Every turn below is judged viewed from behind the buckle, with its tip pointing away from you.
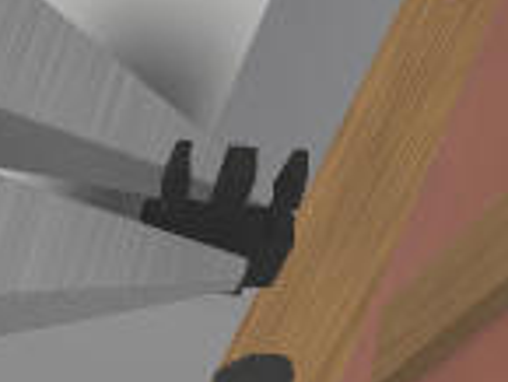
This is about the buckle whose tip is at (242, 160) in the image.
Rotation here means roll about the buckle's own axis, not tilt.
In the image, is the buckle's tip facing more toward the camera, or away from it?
Toward
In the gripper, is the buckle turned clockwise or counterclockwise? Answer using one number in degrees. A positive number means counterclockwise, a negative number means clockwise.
-12.0
